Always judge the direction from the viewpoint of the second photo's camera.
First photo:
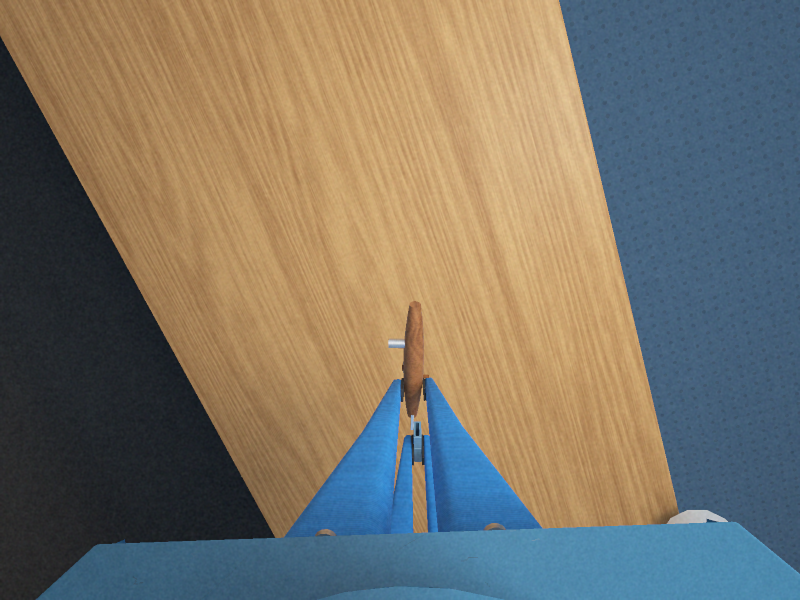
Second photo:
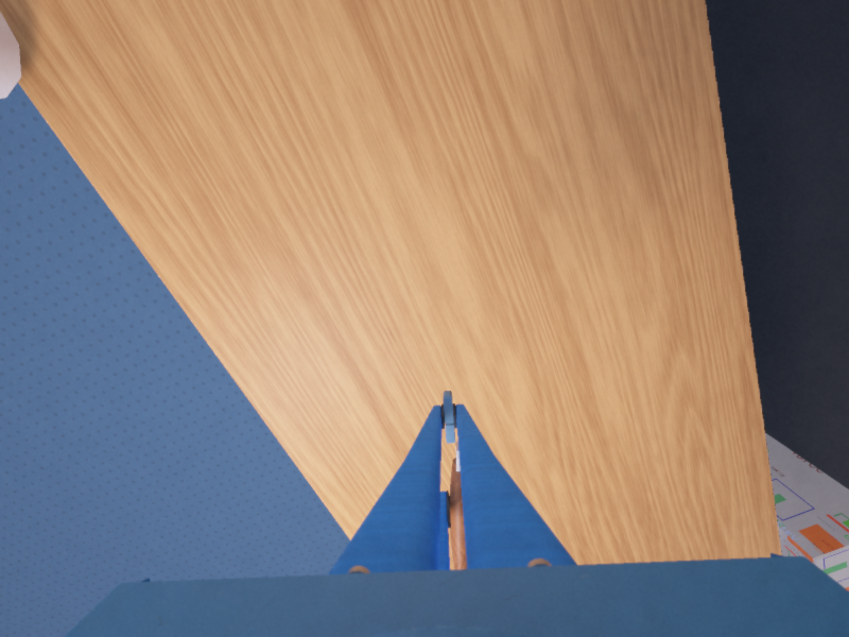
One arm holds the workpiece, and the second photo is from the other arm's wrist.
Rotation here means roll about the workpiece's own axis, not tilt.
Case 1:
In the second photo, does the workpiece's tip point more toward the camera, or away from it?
toward
